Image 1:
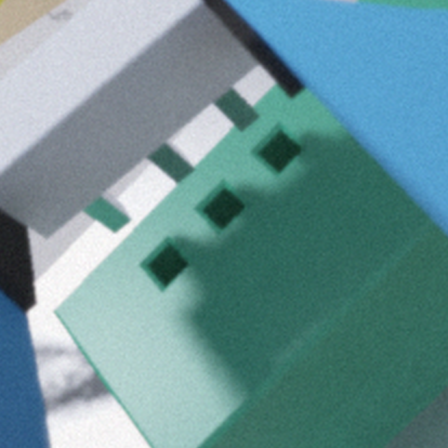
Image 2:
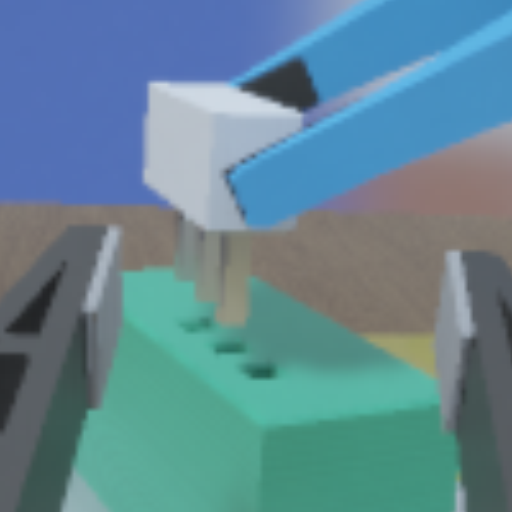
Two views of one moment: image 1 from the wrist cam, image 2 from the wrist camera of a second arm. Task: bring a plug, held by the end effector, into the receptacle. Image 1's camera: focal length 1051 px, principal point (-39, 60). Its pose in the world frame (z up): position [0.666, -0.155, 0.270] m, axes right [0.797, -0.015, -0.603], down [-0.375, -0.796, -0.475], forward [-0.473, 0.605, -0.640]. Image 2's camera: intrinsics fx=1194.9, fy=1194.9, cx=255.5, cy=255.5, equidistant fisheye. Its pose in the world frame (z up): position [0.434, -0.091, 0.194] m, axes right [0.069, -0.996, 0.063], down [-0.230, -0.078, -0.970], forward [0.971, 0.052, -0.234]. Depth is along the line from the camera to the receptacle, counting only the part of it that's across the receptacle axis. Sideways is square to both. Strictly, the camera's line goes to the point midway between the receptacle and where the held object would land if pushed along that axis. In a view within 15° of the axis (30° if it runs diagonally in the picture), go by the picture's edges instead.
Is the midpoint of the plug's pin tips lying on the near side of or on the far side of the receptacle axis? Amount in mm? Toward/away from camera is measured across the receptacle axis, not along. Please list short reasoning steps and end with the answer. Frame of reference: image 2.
Image 2: leading end at (207, 299), receptacle at (228, 346)
Image 1: leading end at (180, 168), receptacle at (221, 206)
Let g be the gap along the axis, d the offset away from image 2's camera, and s the offset to the right in image 2
s ≈ -3.7 mm
In image 2 it looks 7.1 mm out along the axis: 0.95 g + 0.31 d = 7.1
In image 1 it looks -0.3 mm across the axis (down is positive): -0.87 d + 0.48 s = -0.3
Solving: g = 8.0 mm, d = -1.7 mm
So: near side, 1.7 mm
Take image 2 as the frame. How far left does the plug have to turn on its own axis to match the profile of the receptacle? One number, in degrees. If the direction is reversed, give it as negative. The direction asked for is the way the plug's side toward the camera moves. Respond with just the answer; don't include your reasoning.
-8
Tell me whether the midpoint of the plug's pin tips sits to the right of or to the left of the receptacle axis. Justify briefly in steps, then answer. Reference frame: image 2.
Leading end at (207, 299), receptacle at (228, 346)
Gap along the axis ≈ 8.1 mm
Pushed straight in, it lands at (205, 348)
Its miss has a component of 23.2 px left
Scale that way ≈ 6.31 px/mm
Offset = 23.2 / 6.31 = 3.7 mm
So: left
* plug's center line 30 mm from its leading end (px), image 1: (72, 74)
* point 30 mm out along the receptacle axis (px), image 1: (119, 118)
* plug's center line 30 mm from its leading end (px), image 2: (218, 107)
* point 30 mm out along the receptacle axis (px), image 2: (240, 160)
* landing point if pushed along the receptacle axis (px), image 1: (205, 190)
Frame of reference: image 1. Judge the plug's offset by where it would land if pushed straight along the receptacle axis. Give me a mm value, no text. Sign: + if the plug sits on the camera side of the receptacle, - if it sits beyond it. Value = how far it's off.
-4.0
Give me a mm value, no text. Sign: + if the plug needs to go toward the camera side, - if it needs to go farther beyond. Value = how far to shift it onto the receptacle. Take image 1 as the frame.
4.0
